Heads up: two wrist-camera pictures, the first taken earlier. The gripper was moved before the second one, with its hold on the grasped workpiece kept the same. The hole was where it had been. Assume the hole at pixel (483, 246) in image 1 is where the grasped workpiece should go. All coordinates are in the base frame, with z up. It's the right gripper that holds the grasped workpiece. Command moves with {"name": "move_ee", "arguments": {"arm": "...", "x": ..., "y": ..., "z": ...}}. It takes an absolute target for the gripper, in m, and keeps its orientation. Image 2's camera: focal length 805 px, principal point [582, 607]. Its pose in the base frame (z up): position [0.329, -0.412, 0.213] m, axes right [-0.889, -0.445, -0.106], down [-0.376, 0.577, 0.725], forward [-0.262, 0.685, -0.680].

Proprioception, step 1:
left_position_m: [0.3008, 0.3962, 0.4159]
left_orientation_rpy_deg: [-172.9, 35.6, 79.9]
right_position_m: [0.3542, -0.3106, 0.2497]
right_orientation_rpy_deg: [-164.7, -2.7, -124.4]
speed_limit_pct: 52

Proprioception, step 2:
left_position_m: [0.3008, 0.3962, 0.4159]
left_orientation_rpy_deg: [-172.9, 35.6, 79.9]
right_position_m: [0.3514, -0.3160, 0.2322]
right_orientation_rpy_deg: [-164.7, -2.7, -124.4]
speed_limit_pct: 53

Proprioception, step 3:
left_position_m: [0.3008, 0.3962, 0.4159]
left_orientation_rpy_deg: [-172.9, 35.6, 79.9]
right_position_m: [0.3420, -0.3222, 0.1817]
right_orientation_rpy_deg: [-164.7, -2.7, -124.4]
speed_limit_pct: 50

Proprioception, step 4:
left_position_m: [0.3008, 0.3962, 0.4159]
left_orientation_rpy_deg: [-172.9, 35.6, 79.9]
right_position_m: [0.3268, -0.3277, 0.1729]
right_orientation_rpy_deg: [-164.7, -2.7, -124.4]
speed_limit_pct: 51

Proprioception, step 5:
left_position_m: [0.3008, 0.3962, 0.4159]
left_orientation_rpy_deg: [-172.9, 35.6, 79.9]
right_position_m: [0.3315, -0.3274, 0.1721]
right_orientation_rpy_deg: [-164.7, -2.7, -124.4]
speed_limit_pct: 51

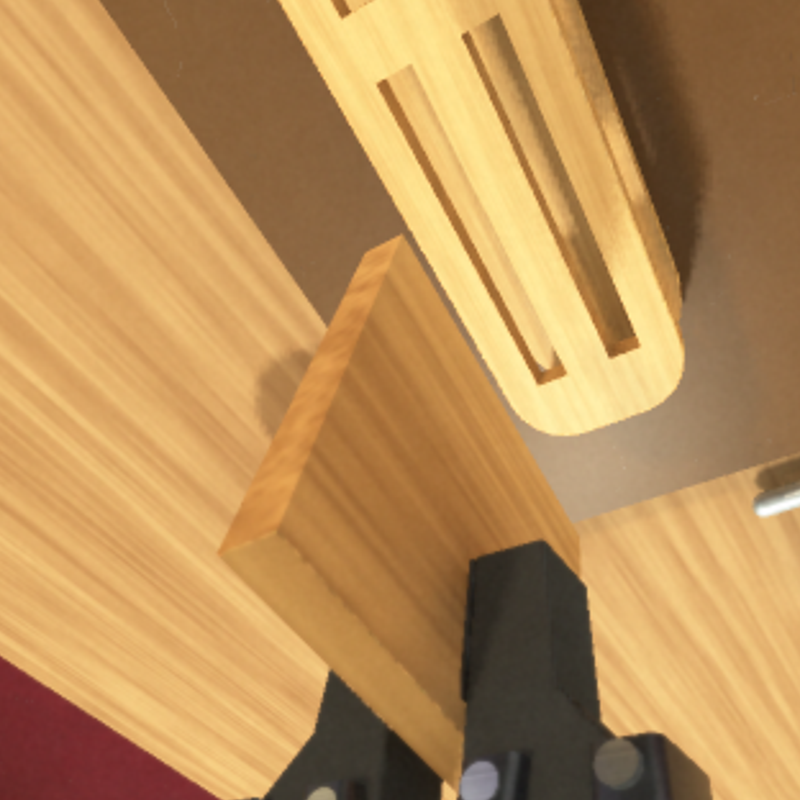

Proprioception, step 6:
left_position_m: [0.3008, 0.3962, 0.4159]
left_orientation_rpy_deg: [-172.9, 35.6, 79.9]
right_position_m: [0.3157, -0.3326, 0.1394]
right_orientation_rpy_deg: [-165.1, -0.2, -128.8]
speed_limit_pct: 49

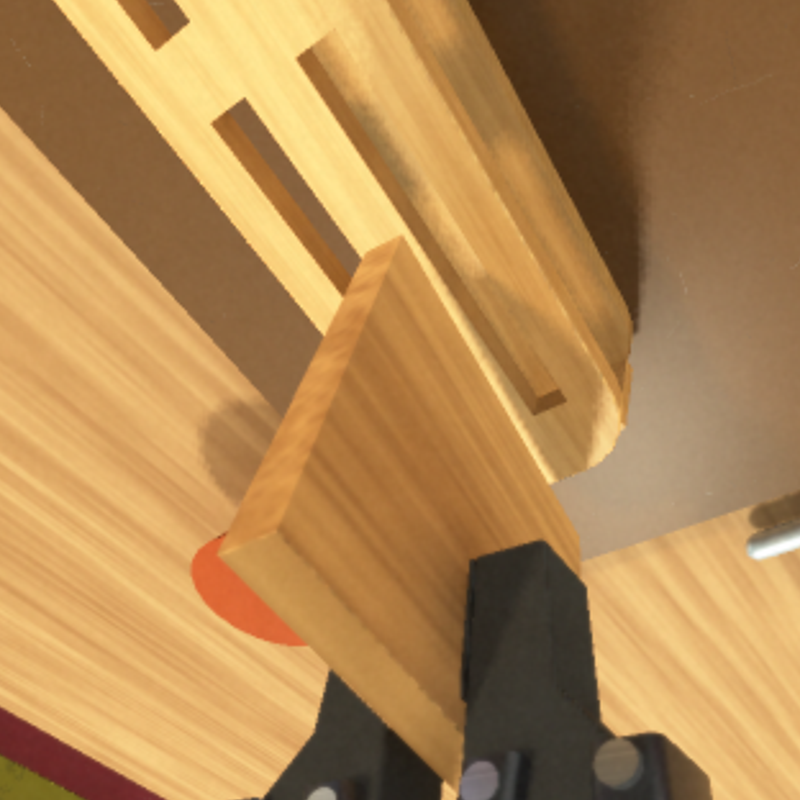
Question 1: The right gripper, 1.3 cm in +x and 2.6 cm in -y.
{"name": "move_ee", "arguments": {"arm": "right", "x": 0.3287, "y": -0.3586, "z": 0.1394}}
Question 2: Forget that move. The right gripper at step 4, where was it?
[0.3268, -0.3277, 0.1729]
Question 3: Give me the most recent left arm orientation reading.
[-172.9, 35.6, 79.9]
